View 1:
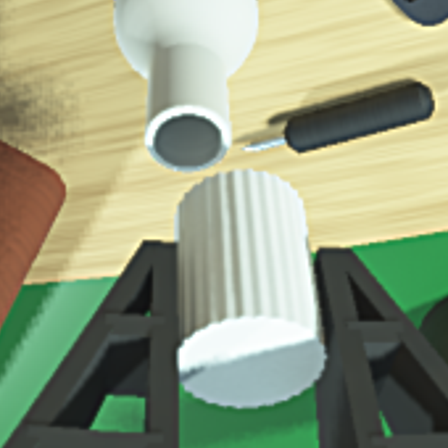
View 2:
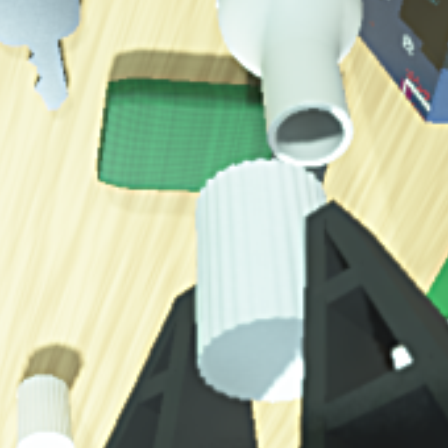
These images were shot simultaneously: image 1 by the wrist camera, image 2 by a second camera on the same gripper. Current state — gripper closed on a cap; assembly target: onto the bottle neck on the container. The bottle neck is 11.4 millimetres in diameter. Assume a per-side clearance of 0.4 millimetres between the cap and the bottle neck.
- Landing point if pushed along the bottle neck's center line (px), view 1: (235, 162)
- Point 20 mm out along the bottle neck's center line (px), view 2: (327, 248)
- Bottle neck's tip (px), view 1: (188, 141)
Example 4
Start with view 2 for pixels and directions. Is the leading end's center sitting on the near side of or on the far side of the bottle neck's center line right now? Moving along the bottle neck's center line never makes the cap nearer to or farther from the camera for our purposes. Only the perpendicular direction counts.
Far side
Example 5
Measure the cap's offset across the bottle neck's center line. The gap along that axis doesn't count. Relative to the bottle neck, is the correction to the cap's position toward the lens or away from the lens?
Toward the lens
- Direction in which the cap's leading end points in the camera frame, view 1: [0.04, -0.52, 0.86]
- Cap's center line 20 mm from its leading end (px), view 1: (248, 342)
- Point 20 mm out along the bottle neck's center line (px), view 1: (189, 251)
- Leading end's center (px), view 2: (261, 207)
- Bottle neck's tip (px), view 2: (310, 135)
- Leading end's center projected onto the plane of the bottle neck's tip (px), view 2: (256, 149)
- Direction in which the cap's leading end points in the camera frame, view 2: [0.02, -0.57, 0.82]
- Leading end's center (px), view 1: (239, 218)
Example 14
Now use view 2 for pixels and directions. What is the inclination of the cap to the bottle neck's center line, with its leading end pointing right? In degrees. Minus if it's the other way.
-1
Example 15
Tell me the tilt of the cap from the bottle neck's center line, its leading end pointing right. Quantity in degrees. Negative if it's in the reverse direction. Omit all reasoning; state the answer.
-1
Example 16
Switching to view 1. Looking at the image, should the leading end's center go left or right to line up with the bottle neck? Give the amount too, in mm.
Left, 6 mm
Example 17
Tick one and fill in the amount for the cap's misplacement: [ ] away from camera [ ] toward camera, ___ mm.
Away from camera, 4 mm
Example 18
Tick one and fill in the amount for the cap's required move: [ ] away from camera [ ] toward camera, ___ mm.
Toward camera, 4 mm
